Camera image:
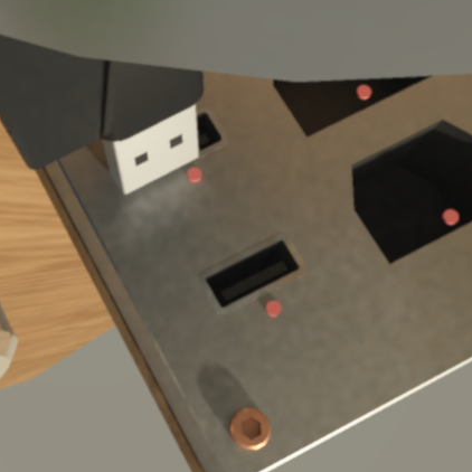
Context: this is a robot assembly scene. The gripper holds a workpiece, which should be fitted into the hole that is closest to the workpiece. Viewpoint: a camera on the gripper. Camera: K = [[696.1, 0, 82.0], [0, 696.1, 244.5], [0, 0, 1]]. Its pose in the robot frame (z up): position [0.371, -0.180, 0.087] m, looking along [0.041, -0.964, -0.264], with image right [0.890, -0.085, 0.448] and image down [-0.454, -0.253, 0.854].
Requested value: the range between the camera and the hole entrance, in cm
10.2 cm
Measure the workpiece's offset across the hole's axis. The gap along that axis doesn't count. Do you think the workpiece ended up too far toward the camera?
Yes
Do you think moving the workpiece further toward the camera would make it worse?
Yes
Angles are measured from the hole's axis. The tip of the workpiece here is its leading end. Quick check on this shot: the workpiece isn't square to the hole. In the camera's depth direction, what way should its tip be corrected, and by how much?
Away from the camera, 15°
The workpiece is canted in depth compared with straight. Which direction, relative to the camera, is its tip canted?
Toward the camera
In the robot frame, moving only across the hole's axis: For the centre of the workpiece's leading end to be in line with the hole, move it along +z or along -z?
-z
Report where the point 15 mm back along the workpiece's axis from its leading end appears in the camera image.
(143, 89)
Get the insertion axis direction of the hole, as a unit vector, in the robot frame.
[-0.06, -1.00, 0.00]
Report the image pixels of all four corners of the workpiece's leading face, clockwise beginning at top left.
(109, 174), (183, 137), (199, 157), (124, 196)
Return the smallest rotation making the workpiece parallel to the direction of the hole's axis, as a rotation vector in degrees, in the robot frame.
[19, -1, 0]
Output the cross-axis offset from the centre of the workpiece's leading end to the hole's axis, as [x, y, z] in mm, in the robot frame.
[4.5, -0.3, -1.9]
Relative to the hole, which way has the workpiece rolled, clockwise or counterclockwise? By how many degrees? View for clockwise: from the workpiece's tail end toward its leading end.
Counterclockwise, 1 degree
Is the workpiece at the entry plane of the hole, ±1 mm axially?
Yes
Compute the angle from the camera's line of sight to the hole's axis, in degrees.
25 degrees
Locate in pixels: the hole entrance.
(175, 143)
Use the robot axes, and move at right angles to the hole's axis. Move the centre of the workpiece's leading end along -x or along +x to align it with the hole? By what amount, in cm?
+x, 0.45 cm
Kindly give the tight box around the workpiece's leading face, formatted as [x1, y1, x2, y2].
[109, 137, 199, 196]
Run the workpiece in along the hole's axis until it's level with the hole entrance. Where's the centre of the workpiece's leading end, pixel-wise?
(154, 168)
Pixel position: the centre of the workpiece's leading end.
(154, 166)
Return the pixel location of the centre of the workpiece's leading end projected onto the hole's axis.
(176, 141)
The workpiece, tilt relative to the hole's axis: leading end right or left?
Right
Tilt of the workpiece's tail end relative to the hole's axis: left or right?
Left
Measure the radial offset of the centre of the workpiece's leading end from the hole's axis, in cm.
0.49 cm
